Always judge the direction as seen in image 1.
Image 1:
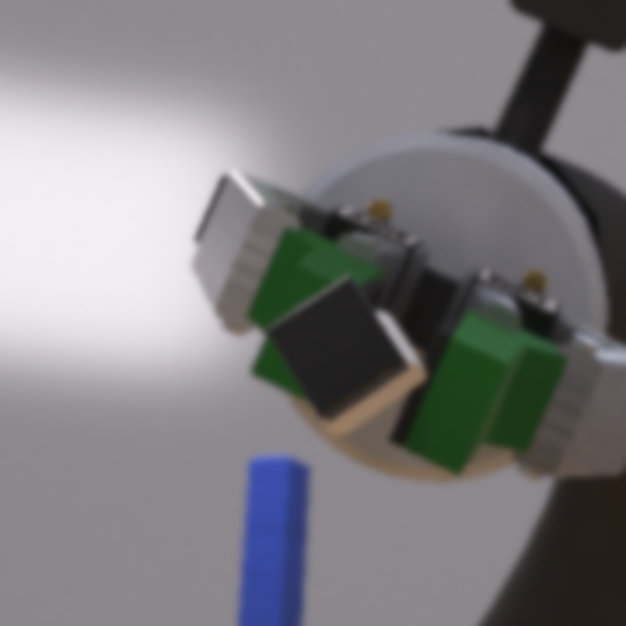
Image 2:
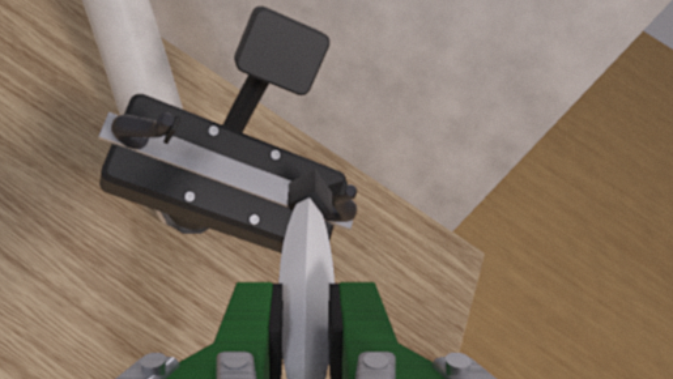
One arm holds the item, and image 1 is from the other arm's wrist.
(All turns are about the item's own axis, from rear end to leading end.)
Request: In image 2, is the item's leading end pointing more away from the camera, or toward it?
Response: Away
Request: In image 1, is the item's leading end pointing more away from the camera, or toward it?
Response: Toward
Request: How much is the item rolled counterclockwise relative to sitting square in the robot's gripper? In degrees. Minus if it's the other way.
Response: -32
